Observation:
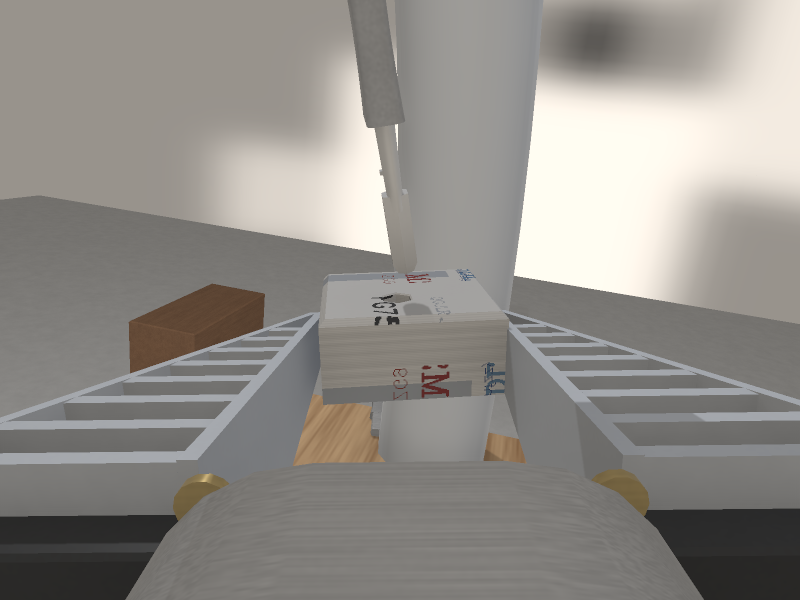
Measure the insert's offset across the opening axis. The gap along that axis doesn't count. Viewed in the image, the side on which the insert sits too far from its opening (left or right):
Right
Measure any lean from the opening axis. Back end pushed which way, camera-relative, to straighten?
Away from the camera.
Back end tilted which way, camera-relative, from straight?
Toward the camera.
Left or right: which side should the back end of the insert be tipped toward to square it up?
Right
